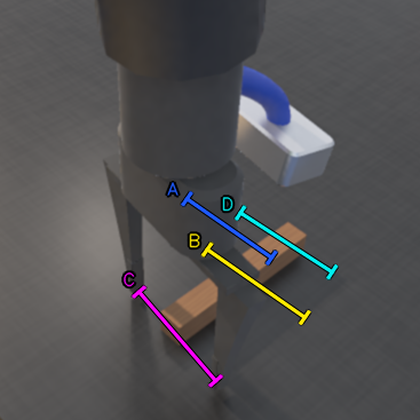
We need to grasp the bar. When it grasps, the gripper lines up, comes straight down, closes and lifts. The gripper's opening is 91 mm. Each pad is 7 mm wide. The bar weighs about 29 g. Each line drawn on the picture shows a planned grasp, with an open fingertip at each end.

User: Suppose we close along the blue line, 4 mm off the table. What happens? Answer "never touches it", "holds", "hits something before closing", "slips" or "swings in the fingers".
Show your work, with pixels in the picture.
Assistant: Open fingertips: [187, 198] and [271, 257]
Way in: a finger hits the bar at [270, 247].
Answer: hits something before closing
